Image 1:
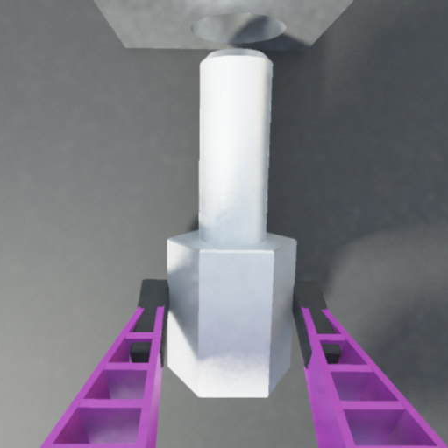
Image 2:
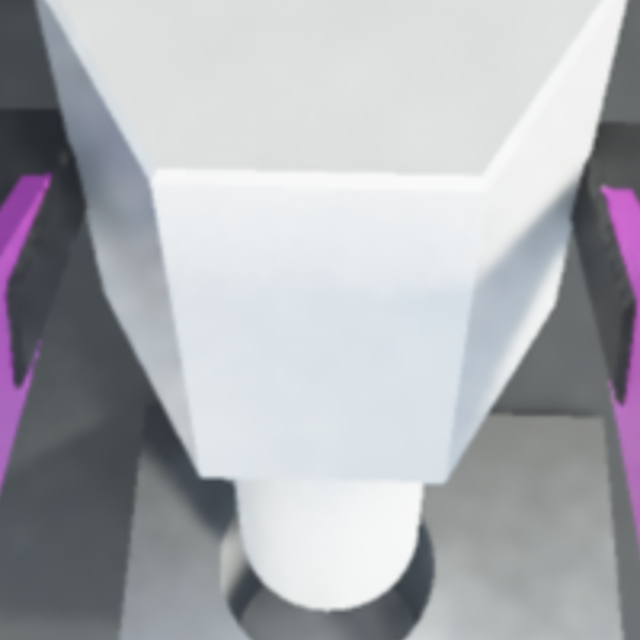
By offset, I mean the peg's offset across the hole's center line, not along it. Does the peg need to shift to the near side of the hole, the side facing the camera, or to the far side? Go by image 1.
near

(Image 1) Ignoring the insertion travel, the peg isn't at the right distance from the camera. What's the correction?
Bring it closer to the camera.

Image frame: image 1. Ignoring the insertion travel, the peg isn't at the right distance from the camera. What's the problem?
It's too far from the camera.
